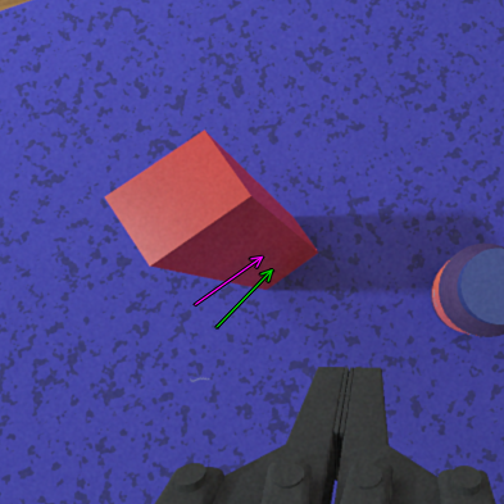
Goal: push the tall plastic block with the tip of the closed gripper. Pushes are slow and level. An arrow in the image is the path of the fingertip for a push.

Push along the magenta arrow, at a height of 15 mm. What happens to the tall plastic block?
It slides along with almost no turn.
